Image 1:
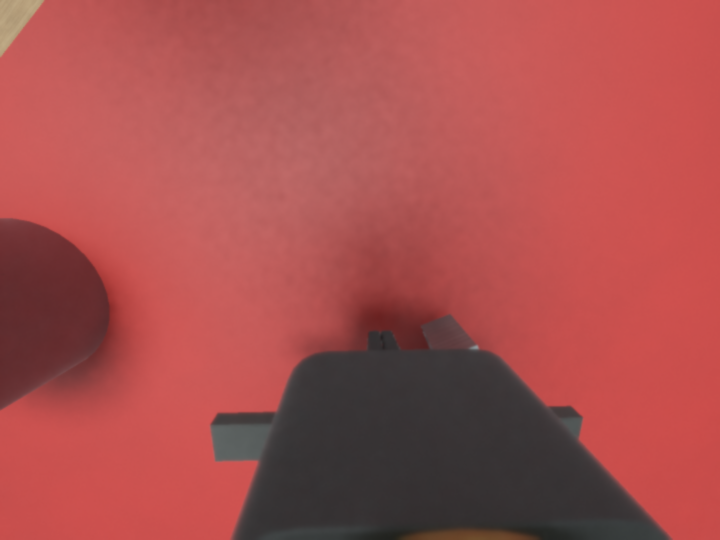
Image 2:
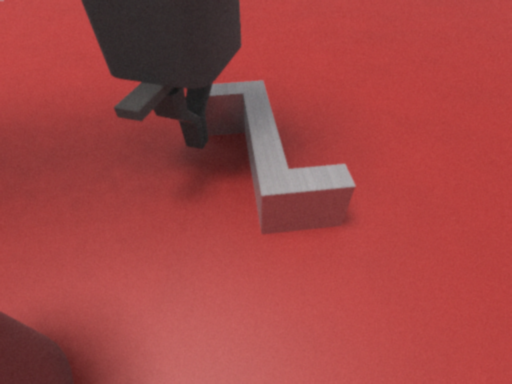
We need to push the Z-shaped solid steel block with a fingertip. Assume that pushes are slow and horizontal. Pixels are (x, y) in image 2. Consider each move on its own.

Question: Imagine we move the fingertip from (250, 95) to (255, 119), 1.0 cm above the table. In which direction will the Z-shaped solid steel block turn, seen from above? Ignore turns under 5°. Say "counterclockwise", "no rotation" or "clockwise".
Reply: no rotation

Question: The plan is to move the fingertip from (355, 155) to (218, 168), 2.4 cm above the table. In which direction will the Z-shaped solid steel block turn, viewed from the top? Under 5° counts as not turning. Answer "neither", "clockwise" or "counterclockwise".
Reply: clockwise

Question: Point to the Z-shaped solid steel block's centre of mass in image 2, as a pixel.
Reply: (262, 147)
